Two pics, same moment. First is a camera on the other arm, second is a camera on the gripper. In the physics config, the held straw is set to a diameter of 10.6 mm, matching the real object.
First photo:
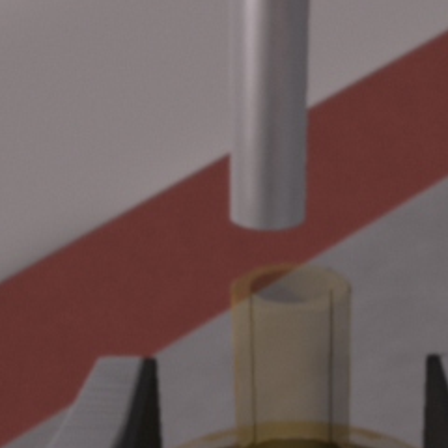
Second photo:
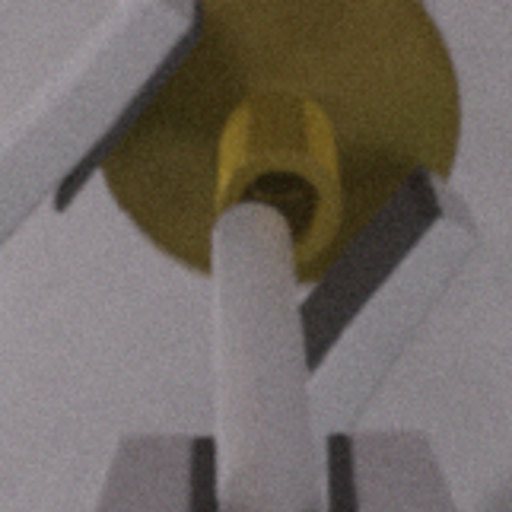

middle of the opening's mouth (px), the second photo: (280, 210)
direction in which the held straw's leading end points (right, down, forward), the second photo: [-0.05, -0.36, 0.93]
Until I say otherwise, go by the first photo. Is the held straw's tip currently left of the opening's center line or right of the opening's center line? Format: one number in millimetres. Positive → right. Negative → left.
-3
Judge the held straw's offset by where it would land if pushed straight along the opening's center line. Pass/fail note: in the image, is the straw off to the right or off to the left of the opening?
Off to the left
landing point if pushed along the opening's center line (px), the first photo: (268, 292)
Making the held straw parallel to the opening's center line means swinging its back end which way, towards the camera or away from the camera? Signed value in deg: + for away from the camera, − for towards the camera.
0
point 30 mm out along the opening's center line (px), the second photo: (282, 289)
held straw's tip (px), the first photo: (267, 216)
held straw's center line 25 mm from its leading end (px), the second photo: (256, 312)
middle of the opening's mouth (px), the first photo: (290, 285)
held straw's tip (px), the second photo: (251, 239)
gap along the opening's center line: 12 mm
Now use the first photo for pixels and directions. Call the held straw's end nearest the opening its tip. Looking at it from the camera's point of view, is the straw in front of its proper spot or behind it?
front
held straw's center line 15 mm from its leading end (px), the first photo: (268, 114)
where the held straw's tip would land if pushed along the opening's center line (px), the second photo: (251, 209)
